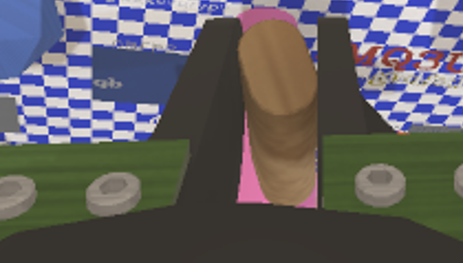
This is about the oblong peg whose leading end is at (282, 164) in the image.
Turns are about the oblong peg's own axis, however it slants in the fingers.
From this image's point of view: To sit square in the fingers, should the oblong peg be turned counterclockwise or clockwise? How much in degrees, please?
20 degrees clockwise
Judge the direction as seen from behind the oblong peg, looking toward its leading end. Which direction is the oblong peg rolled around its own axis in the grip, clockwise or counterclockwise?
Counterclockwise
